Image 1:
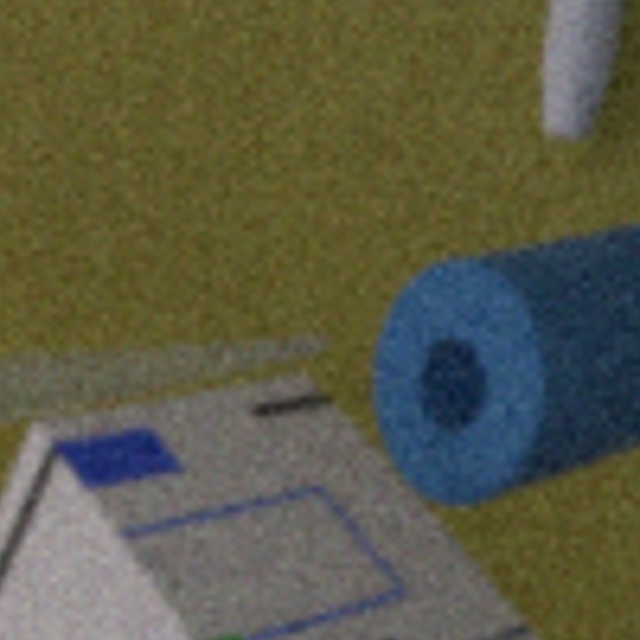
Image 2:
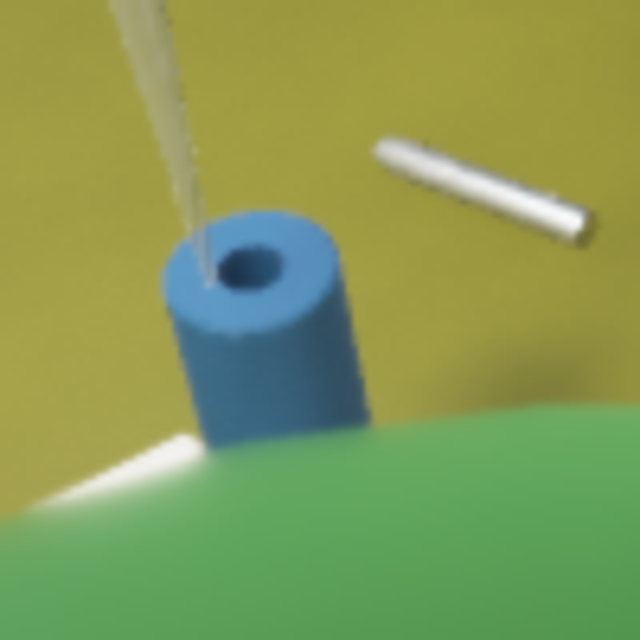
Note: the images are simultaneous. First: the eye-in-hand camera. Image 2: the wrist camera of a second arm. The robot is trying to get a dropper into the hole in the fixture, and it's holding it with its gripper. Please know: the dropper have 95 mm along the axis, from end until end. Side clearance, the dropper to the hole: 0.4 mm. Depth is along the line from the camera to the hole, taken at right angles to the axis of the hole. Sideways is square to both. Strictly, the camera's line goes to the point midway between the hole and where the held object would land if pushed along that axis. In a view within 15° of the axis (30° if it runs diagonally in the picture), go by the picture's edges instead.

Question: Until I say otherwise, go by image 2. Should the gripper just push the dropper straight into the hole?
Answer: Not yet. Tilt the dropper's back end 2 degrees further from the camera, pivoting on its leading end. Move the dropper 3.5 mm to the right and 7.1 mm further from the camera. Then guide it straight in.
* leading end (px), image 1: [323, 342]
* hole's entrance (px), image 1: [451, 385]
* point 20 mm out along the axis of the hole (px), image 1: [245, 432]
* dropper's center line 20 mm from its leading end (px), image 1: [94, 376]
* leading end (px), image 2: [212, 282]
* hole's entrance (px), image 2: [250, 268]
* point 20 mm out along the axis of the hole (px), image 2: [210, 93]
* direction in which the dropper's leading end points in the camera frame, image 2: [0.06, 0.68, 0.73]
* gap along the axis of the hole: 5.8 mm
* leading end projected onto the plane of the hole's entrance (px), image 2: [223, 331]
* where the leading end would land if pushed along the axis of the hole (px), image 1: [377, 332]
